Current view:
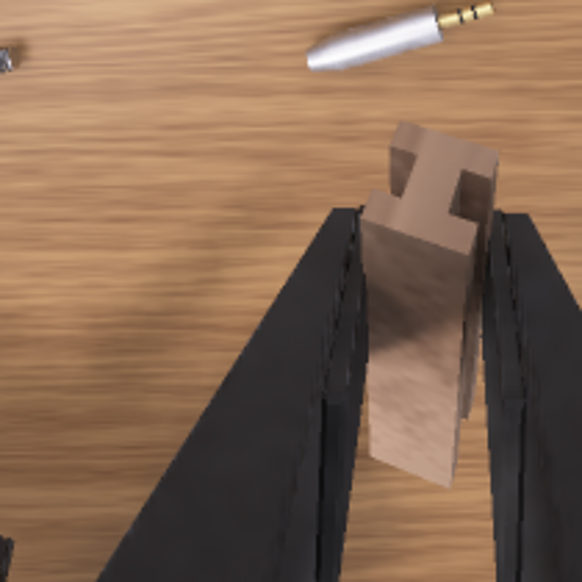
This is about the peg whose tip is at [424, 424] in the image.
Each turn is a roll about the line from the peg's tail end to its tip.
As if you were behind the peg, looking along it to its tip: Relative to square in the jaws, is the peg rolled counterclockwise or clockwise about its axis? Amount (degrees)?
17° clockwise
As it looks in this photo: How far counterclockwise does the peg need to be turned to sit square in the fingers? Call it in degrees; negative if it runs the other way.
17
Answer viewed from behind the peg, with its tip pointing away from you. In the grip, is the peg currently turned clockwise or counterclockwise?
clockwise
